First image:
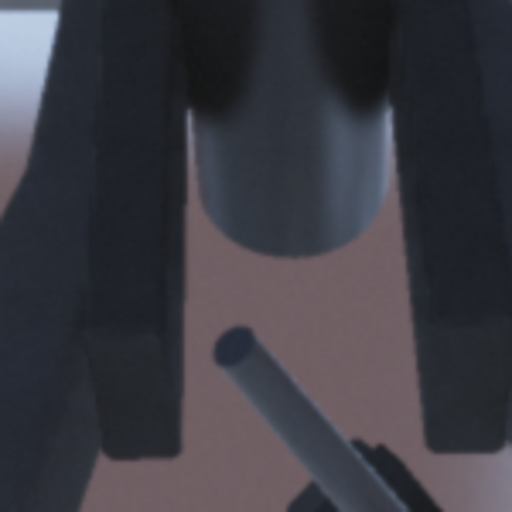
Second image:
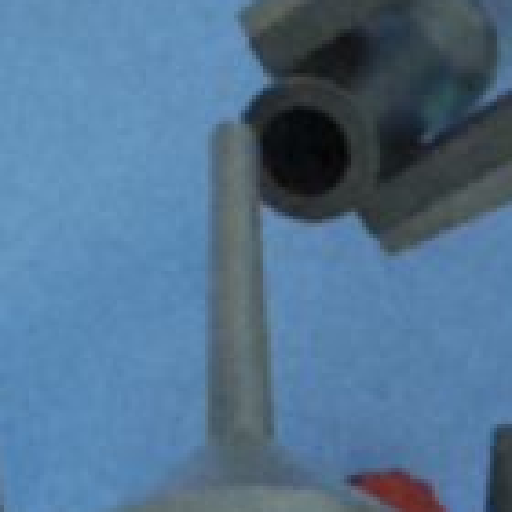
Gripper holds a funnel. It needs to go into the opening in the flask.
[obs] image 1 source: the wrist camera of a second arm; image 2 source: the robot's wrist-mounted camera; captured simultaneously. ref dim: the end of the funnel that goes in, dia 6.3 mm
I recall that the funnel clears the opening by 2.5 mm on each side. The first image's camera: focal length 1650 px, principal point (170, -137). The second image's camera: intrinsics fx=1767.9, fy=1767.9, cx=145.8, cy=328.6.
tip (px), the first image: (233, 346)
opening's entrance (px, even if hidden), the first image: (291, 180)
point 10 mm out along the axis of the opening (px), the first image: (294, 241)
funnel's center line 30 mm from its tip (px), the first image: (362, 497)
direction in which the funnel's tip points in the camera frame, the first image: [-0.51, -0.71, -0.48]
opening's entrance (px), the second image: (305, 151)
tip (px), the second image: (232, 139)
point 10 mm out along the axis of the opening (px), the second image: (277, 175)
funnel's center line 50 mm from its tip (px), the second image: (240, 461)
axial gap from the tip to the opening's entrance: 22.9 mm
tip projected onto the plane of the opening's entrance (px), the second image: (299, 88)
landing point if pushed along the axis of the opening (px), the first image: (221, 215)
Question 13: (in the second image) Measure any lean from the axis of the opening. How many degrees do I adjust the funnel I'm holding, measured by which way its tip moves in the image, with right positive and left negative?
21°
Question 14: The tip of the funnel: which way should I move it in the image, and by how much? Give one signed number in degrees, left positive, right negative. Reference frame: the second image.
-21°
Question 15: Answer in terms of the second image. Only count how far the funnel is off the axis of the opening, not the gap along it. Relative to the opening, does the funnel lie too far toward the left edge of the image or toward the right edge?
It lies too far toward the left edge.
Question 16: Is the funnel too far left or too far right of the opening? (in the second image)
left
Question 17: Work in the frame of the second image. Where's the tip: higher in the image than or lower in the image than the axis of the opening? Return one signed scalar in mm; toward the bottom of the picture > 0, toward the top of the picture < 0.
-7.7
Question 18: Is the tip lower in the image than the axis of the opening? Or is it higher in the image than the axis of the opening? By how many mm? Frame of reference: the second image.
higher, 7.7 mm
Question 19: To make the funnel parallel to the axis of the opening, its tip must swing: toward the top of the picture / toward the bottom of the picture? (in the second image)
down
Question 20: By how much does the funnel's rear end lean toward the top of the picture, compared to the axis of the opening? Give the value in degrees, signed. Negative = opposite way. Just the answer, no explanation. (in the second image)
-17
